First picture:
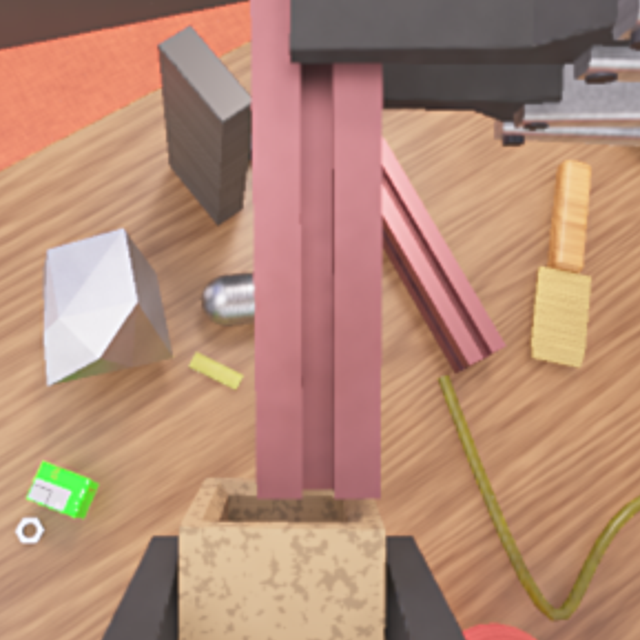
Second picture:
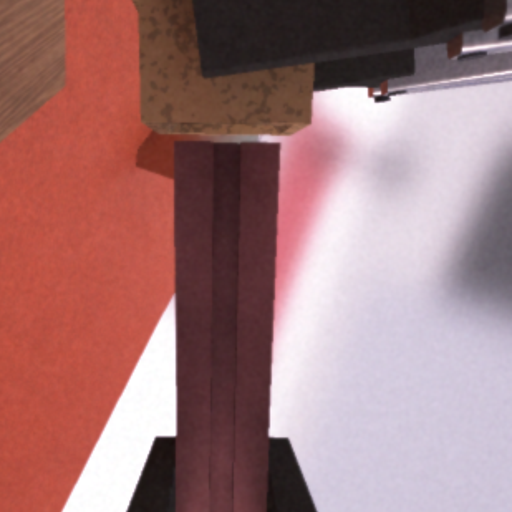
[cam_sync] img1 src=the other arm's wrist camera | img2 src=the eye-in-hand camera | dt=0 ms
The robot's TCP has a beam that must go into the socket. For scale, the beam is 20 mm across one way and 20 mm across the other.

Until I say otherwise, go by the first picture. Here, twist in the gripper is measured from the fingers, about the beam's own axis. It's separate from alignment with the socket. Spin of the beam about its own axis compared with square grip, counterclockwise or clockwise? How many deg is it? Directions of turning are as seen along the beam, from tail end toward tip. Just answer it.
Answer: 0.0°
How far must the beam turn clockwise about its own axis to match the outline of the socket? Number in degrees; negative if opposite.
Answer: 0.0
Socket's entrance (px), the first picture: (284, 500)
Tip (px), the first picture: (317, 483)
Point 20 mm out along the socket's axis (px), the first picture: (284, 386)
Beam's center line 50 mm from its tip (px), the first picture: (315, 190)
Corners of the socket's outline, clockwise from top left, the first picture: (228, 484), (343, 485), (350, 519), (214, 518)
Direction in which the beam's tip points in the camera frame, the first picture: [0.01, 1.00, 0.08]
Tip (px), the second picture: (226, 143)
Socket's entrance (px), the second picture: (225, 129)
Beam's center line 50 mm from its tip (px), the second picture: (223, 373)
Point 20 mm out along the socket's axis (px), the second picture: (224, 224)
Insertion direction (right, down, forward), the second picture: [0.01, -0.97, -0.23]
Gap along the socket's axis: 3 mm
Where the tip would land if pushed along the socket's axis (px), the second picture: (226, 127)
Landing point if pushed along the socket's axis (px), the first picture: (317, 501)
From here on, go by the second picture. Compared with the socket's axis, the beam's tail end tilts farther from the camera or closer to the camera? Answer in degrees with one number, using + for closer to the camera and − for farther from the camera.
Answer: -0.8
